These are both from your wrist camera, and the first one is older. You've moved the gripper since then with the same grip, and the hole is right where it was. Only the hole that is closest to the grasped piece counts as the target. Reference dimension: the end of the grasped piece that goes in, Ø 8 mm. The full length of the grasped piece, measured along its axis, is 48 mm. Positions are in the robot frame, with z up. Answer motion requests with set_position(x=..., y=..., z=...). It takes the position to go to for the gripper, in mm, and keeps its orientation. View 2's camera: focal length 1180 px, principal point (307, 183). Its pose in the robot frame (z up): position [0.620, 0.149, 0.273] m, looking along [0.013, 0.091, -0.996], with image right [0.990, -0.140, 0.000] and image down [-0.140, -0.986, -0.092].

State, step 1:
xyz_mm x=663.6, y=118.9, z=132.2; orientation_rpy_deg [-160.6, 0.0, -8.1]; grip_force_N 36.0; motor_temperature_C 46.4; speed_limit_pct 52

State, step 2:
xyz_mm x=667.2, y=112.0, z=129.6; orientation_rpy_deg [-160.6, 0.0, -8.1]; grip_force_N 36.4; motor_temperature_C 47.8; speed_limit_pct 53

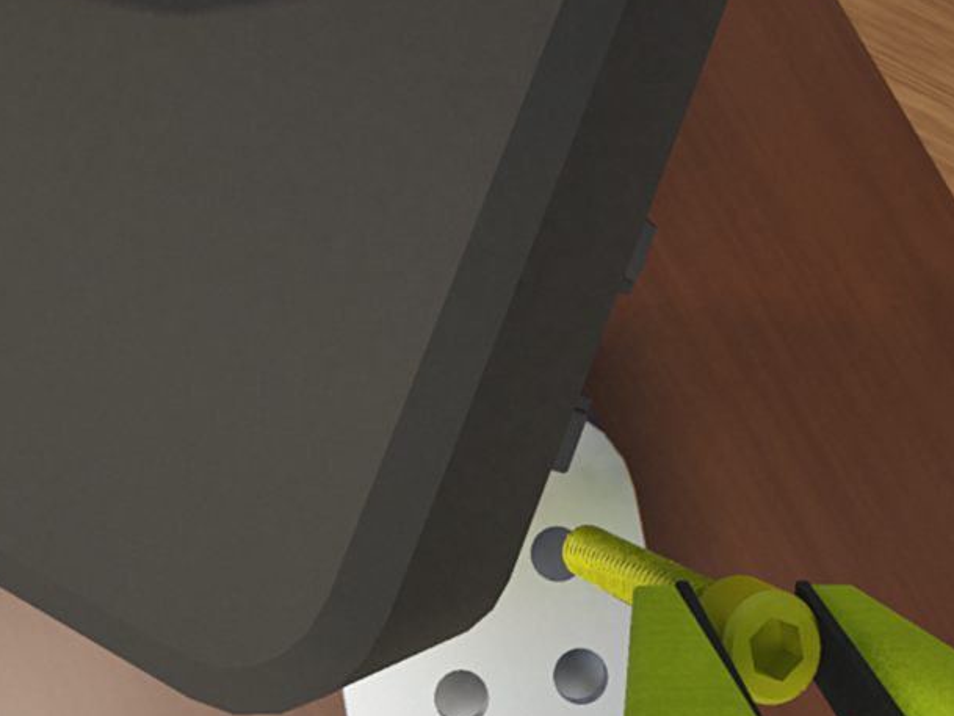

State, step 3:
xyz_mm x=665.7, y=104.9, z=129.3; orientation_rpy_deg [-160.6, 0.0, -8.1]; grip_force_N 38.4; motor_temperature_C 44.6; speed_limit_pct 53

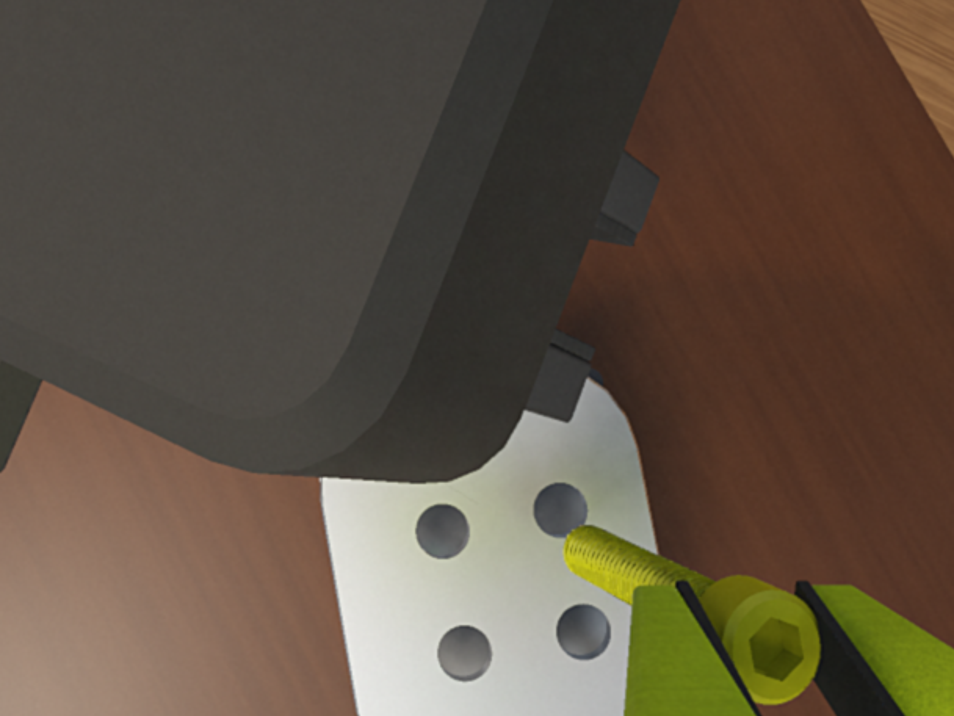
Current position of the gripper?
x=665.7, y=104.9, z=129.3

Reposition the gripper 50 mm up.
set_position(x=665.7, y=104.9, z=179.3)

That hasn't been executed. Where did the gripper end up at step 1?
x=663.6, y=118.9, z=132.2
